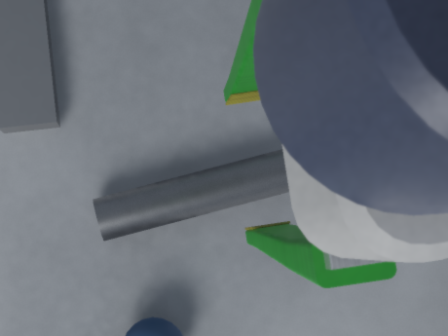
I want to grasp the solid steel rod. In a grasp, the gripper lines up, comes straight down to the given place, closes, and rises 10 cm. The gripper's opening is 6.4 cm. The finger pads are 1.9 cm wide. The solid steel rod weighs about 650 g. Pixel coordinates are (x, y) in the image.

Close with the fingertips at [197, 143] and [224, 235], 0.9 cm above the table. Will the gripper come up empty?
No
